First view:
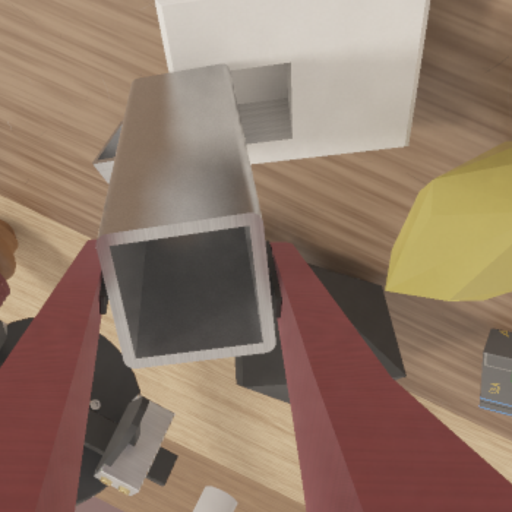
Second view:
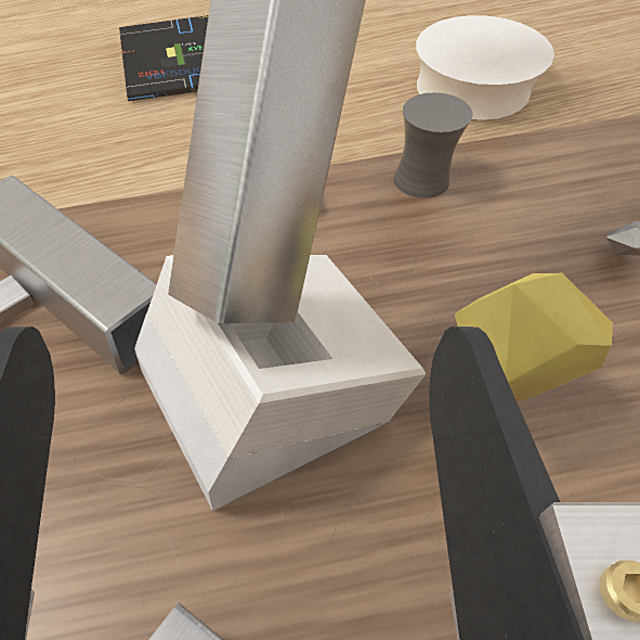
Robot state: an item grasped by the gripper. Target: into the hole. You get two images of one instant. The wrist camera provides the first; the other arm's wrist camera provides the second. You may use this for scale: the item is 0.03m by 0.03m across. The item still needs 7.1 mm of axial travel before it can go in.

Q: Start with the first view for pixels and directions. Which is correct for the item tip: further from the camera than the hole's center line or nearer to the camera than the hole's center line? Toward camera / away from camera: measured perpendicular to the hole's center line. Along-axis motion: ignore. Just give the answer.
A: Nearer
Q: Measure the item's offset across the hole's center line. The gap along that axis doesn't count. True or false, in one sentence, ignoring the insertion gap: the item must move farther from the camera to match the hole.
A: True, it must move farther from the camera.
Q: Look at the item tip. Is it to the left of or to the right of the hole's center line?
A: Left
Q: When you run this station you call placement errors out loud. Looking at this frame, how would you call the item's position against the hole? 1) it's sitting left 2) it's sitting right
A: 1
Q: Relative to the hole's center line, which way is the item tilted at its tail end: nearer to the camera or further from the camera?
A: Nearer
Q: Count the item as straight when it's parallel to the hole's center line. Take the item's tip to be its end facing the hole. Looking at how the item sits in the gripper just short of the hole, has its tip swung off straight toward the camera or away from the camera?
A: Its tip has swung 24.5° away from the camera.
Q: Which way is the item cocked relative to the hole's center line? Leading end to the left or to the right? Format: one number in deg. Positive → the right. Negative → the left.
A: -1.5
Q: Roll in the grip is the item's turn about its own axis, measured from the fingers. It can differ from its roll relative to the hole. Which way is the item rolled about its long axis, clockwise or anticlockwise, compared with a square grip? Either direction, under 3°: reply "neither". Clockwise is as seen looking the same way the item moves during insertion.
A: Anticlockwise
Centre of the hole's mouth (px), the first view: [243, 108]
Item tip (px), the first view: [186, 120]
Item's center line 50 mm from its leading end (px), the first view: [187, 181]
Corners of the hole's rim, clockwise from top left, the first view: [188, 76], [290, 62], [292, 138], [201, 149]
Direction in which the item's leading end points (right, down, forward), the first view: [0.04, -0.54, 0.84]
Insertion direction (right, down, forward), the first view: [0.03, -0.84, 0.54]
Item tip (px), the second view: [231, 307]
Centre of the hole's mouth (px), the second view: [274, 330]
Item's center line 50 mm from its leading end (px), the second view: [262, 137]
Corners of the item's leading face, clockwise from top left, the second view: [165, 293], [242, 294], [298, 322], [217, 323]
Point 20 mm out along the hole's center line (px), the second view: [299, 283]
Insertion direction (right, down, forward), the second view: [-0.35, 0.70, 0.63]
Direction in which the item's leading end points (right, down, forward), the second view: [-0.18, 0.93, 0.32]
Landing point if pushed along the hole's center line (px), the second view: [223, 324]
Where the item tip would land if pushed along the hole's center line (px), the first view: [186, 104]
